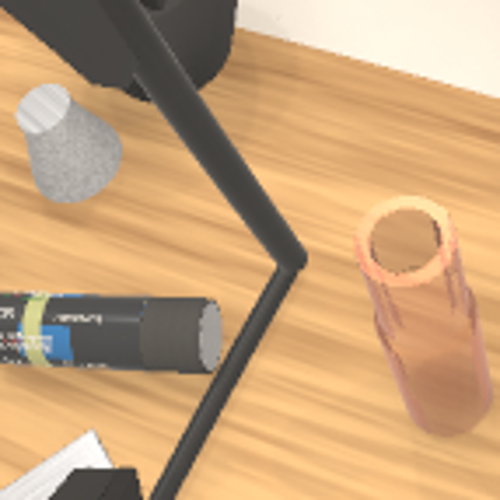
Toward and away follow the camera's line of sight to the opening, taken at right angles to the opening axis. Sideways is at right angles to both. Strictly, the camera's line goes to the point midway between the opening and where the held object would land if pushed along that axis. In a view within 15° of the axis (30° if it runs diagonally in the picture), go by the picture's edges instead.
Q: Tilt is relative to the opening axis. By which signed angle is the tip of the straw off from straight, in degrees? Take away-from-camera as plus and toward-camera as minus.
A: +5°

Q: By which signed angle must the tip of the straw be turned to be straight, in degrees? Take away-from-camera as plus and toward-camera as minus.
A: -5°

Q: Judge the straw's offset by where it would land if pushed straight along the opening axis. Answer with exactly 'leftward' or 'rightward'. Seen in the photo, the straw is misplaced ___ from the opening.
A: leftward

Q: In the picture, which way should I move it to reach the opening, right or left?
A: right

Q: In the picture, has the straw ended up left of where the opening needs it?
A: Yes

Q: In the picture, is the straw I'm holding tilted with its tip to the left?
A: No
